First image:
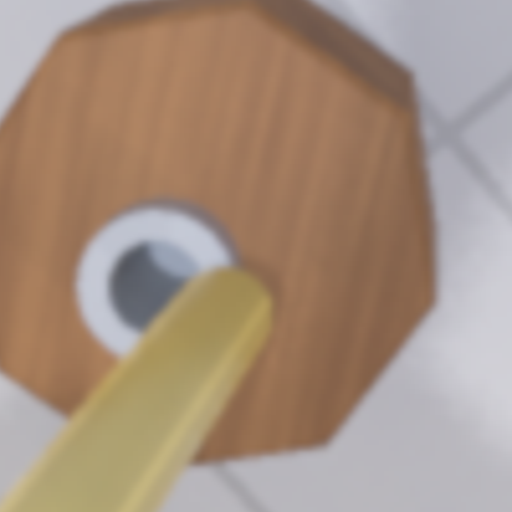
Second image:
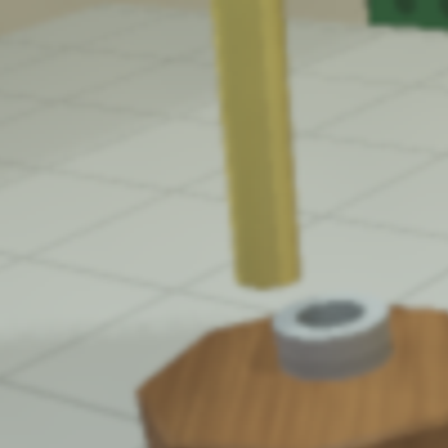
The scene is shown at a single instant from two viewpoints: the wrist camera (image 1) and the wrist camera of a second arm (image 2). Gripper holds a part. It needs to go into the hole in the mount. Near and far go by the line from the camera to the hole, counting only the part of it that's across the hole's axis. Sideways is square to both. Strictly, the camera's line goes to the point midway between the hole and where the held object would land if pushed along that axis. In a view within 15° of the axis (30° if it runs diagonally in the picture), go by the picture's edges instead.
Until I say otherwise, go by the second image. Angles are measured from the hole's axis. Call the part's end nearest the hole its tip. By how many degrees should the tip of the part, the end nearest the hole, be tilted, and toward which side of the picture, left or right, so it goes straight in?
4.3° to the right

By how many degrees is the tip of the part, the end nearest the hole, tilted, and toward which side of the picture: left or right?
4.3° to the left

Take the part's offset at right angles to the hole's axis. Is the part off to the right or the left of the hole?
It's off to the left.

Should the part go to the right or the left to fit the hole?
It should go to the right.

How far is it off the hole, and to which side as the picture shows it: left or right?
9.0 mm to the left
